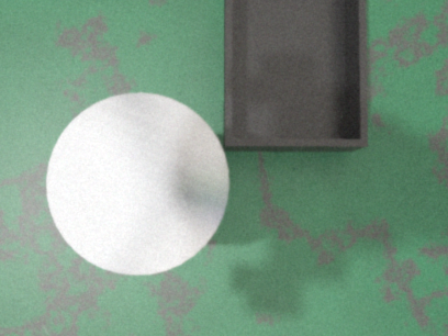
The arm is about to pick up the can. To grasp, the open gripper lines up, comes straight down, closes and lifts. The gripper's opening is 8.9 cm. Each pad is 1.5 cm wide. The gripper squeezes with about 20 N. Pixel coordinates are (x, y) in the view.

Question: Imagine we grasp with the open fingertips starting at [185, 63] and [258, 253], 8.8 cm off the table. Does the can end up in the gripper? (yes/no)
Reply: no
